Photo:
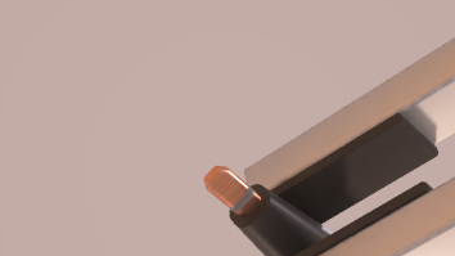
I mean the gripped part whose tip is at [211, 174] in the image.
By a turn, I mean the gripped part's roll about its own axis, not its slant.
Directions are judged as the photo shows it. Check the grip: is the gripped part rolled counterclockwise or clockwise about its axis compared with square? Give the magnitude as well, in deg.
counterclockwise, 23.2°
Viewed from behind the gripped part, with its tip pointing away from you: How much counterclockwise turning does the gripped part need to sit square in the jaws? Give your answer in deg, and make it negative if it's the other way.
23.2
